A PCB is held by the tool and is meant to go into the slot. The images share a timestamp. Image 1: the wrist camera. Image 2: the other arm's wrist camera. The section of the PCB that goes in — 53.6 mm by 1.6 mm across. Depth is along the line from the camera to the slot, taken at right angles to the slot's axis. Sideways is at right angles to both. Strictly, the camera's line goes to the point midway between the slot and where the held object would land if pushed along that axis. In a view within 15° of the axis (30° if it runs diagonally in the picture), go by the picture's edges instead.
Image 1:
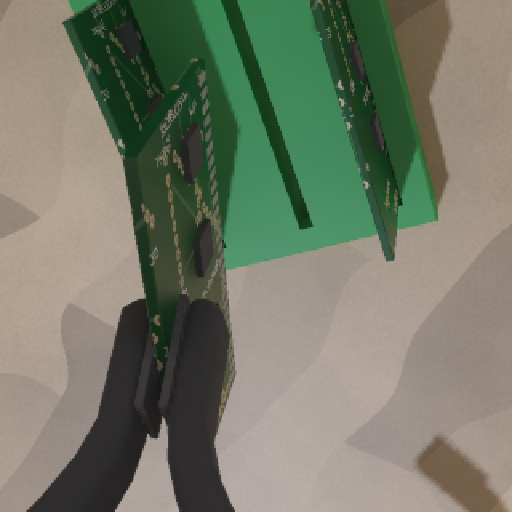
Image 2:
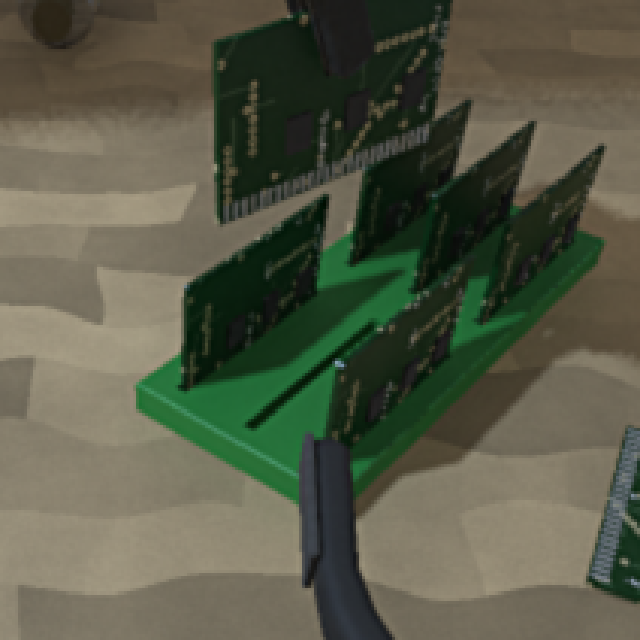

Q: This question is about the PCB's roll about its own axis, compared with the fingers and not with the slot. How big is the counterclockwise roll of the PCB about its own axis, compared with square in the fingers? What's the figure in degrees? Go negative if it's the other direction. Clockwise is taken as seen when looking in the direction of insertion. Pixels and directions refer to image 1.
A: -1
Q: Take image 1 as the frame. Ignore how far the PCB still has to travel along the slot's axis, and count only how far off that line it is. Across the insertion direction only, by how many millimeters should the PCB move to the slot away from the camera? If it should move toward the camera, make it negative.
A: -4.9 mm
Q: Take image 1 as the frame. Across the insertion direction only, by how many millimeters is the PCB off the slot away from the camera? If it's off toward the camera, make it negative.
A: +4.9 mm
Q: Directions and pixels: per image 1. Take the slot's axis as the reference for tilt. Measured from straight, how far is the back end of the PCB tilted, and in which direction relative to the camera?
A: 4°, away from the camera
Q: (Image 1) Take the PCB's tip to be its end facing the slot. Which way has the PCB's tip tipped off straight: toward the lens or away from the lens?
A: Toward the lens, by 4°.
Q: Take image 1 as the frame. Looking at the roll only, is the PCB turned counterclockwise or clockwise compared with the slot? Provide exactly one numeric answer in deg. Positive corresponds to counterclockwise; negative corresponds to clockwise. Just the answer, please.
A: -16
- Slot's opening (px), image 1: (263, 102)
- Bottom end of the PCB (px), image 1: (217, 233)
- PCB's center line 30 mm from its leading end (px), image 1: (169, 342)
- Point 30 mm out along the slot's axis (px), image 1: (236, 153)
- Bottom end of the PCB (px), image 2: (327, 180)
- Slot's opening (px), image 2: (317, 370)
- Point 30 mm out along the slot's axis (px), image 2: (334, 261)
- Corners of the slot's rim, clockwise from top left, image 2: (242, 425), (373, 318), (383, 322), (253, 430)
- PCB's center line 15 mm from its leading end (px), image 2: (333, 107)
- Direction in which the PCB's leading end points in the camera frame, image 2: [0.05, 0.66, 0.75]
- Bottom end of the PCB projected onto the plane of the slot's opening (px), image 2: (298, 379)
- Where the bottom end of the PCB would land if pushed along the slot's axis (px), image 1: (266, 131)
